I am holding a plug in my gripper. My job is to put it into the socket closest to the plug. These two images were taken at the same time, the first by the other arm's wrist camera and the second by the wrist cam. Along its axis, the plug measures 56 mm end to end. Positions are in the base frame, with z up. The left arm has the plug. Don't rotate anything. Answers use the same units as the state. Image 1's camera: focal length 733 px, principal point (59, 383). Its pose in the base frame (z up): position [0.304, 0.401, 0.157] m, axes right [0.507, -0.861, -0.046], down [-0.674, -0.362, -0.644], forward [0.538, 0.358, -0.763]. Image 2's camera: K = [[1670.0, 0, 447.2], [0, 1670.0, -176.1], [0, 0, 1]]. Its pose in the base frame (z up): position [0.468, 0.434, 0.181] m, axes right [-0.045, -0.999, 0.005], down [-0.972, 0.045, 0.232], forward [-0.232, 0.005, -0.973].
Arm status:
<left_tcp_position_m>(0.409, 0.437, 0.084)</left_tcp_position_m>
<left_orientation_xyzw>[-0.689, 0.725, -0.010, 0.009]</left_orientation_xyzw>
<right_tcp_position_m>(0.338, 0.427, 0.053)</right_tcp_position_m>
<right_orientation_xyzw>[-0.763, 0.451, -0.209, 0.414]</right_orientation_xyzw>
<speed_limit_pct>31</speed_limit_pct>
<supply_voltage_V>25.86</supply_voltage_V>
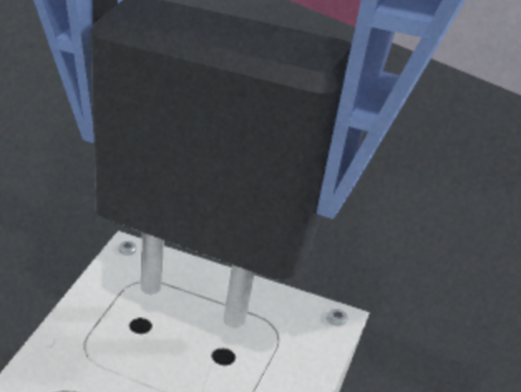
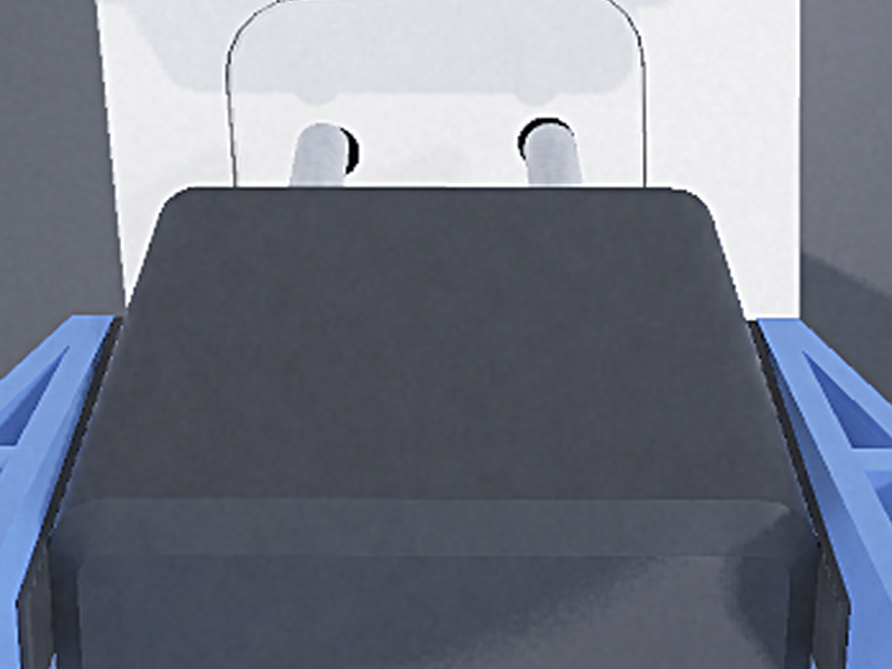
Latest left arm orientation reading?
[-0.689, 0.725, -0.010, 0.009]
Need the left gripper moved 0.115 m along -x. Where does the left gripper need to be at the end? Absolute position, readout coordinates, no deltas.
(0.294, 0.437, 0.084)
